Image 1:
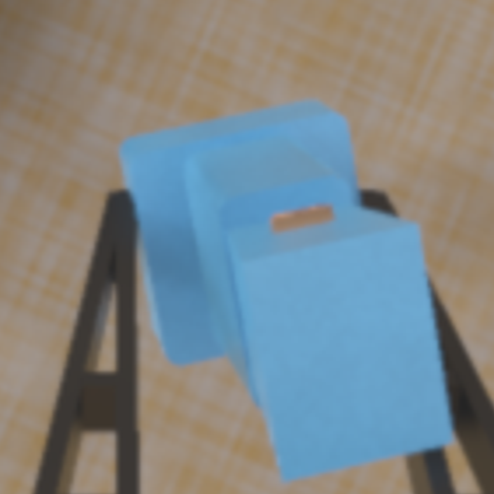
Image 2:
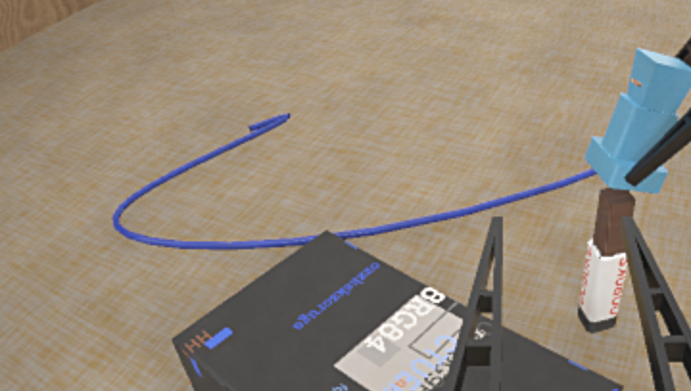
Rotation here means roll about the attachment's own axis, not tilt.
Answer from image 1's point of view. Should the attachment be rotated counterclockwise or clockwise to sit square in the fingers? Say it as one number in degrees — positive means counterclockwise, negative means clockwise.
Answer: -11

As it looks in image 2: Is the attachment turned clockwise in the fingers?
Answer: no
